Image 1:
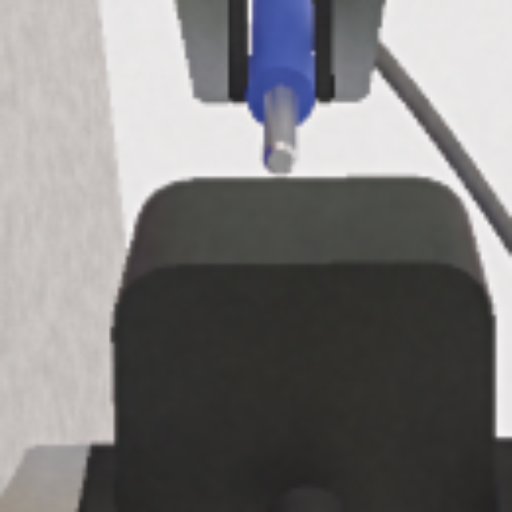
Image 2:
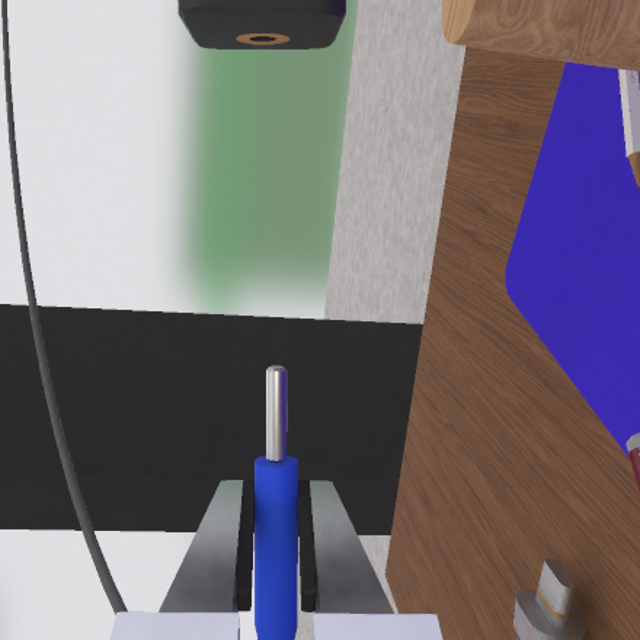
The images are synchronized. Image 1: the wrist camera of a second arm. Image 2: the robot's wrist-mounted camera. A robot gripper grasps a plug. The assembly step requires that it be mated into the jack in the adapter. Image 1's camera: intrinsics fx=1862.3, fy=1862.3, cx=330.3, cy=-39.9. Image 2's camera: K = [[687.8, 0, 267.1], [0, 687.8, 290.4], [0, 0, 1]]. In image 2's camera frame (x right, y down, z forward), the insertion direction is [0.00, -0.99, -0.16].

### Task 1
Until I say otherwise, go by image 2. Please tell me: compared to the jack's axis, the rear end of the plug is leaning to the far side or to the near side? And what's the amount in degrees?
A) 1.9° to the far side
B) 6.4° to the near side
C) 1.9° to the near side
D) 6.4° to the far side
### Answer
B

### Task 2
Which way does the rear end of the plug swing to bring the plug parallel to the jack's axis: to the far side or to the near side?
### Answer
far side

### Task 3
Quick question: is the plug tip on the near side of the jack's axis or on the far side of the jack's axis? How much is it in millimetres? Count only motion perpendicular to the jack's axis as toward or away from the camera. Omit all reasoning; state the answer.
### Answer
near side, 1 mm

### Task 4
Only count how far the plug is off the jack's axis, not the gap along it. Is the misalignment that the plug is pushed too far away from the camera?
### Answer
No

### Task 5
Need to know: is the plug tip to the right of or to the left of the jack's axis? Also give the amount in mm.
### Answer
right, 3 mm

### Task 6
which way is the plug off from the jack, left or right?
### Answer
right

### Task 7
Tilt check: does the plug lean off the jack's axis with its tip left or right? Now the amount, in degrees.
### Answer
left, 0.1°

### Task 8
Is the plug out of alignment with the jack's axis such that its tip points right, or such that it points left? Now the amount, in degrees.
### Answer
left, 0.1°
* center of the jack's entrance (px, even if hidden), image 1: (306, 406)
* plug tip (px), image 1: (280, 161)
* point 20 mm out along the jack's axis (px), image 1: (305, 308)
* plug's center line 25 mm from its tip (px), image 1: (281, 77)
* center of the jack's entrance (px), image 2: (263, 38)
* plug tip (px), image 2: (276, 366)
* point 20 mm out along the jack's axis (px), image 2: (262, 153)
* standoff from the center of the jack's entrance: 60 mm
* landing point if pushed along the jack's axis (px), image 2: (277, 37)
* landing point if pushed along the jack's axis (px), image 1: (273, 395)
